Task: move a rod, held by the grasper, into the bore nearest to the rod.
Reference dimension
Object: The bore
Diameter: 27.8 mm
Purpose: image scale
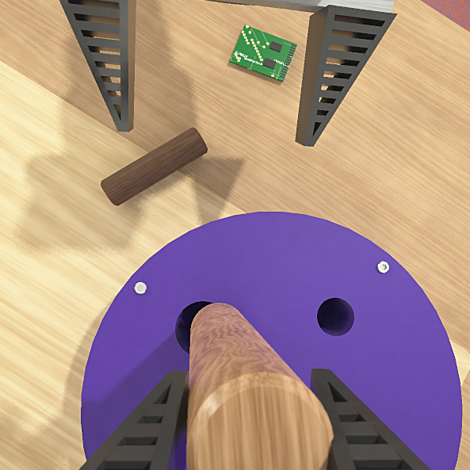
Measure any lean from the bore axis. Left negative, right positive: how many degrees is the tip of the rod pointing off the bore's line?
-4°
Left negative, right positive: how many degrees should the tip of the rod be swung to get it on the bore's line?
4°
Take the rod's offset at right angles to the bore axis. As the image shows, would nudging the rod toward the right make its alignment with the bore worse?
Yes
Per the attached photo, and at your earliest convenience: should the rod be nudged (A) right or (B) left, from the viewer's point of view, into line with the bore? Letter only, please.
B
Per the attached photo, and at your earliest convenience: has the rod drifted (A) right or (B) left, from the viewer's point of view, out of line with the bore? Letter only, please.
A
